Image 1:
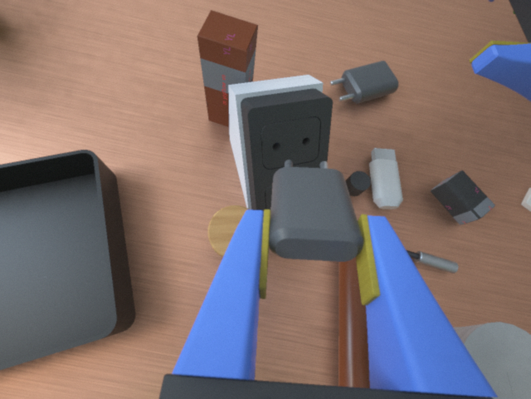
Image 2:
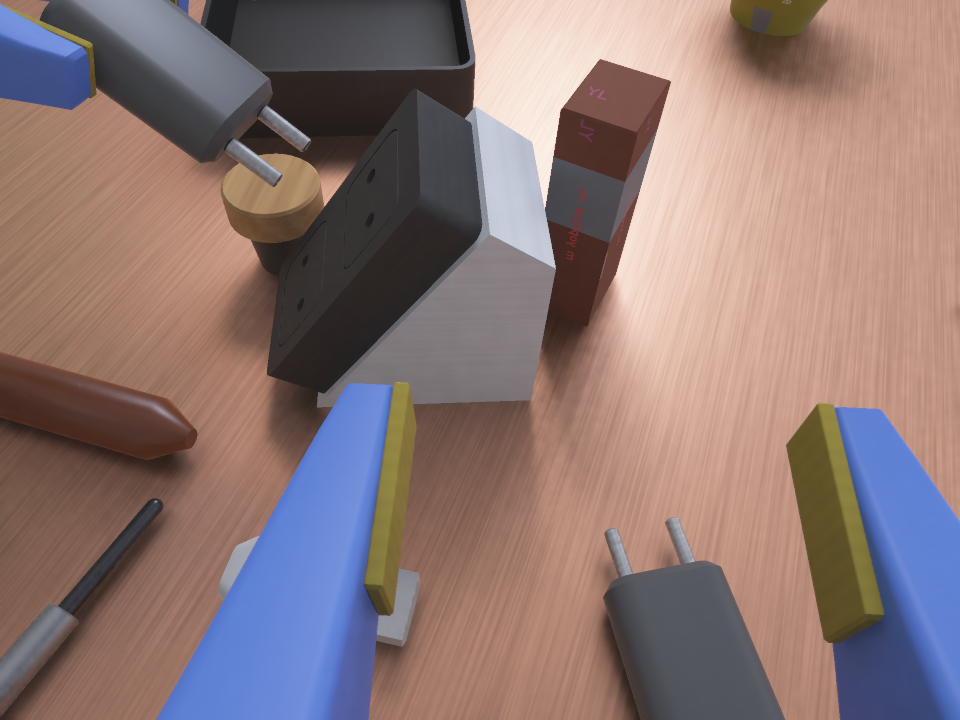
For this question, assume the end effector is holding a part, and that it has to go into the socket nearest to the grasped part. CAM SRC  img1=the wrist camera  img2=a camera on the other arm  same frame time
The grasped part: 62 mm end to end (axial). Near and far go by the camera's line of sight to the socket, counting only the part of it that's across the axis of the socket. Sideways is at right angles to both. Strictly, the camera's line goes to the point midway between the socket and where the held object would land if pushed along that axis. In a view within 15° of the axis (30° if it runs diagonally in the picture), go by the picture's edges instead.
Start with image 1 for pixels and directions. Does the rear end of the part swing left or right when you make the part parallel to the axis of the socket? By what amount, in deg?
Right, 16°
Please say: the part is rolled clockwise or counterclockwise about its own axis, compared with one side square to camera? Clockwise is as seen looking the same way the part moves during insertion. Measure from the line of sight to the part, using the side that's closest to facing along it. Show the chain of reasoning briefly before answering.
Across its tip, its midline runs from (284, 162) to (327, 164)
Square to the camera, that would run from (285, 166) to (327, 160)
So it's rolled about 12° clockwise
So: Clockwise
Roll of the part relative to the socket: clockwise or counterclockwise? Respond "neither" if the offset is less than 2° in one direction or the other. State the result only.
Clockwise
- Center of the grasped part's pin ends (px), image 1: (306, 163)
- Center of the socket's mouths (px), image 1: (291, 144)
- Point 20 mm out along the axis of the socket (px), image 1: (304, 159)
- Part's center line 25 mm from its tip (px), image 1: (309, 190)
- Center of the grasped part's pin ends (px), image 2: (293, 163)
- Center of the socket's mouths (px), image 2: (370, 198)
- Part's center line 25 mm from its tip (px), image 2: (212, 102)
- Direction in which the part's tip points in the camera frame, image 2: [0.77, 0.56, 0.30]
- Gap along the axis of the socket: 23.2 mm
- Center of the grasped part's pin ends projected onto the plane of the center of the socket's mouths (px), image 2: (368, 200)
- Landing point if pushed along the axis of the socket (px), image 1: (291, 145)
